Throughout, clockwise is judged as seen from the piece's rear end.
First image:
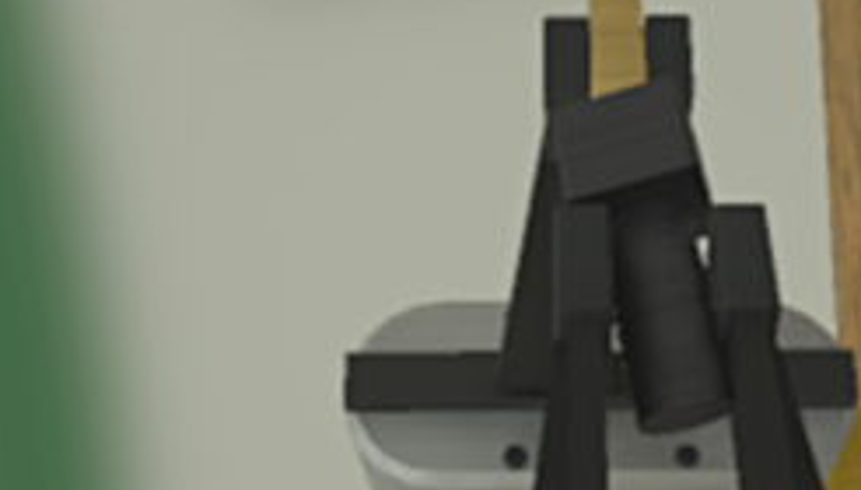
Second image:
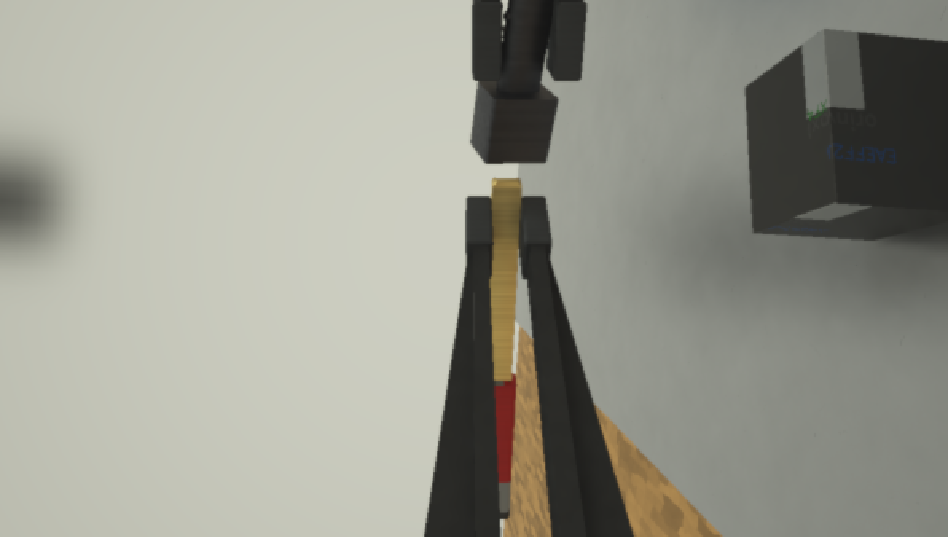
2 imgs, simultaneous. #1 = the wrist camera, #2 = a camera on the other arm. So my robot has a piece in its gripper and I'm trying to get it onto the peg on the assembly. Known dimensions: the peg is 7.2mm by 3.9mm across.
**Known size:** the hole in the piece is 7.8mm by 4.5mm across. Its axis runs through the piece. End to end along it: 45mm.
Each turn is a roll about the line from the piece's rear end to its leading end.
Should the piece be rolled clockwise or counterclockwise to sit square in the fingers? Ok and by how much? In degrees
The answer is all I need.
Clockwise, 16°
